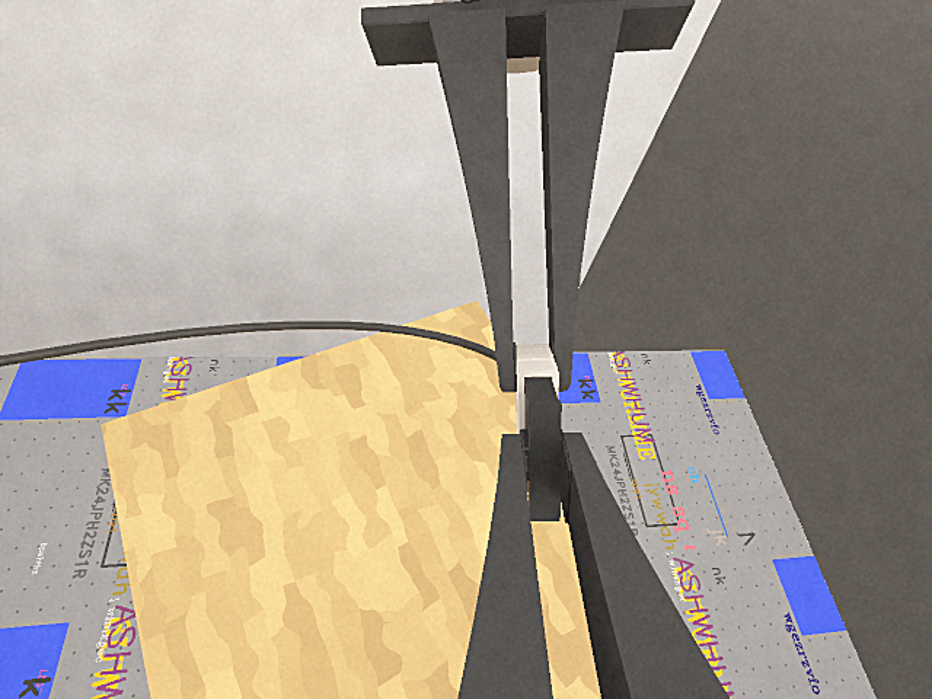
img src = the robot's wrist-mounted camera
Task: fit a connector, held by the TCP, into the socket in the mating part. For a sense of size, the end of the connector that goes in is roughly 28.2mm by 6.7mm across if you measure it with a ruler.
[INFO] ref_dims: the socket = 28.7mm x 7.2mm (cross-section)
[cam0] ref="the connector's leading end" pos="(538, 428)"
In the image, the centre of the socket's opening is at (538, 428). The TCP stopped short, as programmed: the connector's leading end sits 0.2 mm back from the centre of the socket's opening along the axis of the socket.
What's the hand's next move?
It's lined up and straight, so slide it straight in.

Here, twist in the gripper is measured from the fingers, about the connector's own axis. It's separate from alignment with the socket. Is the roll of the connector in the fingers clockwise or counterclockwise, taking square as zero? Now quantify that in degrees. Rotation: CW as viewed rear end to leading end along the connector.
0°
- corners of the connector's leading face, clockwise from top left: (525, 378), (551, 377), (550, 475), (525, 475)
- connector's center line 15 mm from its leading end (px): (543, 455)
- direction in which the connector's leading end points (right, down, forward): [0.05, -0.29, 0.96]
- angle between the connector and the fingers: 12°
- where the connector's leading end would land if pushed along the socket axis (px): (538, 428)
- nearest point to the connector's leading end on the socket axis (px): (538, 428)
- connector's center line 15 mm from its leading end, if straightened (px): (543, 455)
